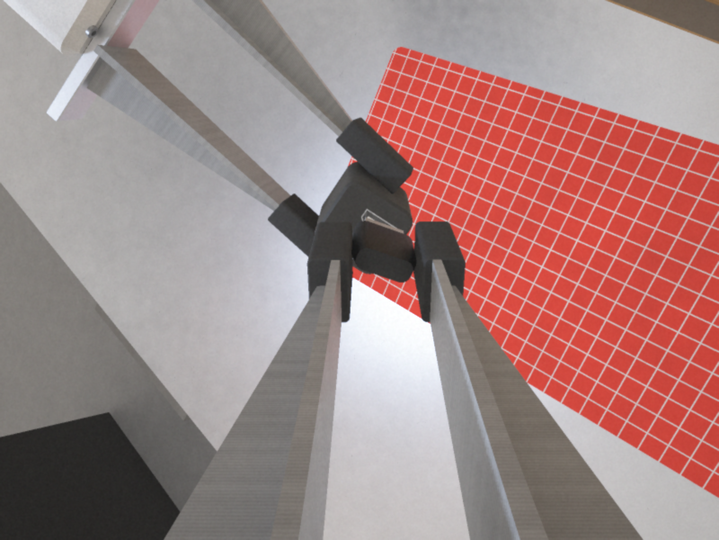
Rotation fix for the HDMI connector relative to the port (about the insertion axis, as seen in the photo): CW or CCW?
CW
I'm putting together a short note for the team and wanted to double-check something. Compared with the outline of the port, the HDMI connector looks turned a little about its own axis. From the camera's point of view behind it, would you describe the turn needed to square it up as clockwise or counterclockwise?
Clockwise
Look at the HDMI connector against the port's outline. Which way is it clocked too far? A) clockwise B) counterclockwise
B
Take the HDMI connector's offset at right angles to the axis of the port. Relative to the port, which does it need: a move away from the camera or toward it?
away
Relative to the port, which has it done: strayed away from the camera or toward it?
toward
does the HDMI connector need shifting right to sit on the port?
no
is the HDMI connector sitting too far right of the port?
yes
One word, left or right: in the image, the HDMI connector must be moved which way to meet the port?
left
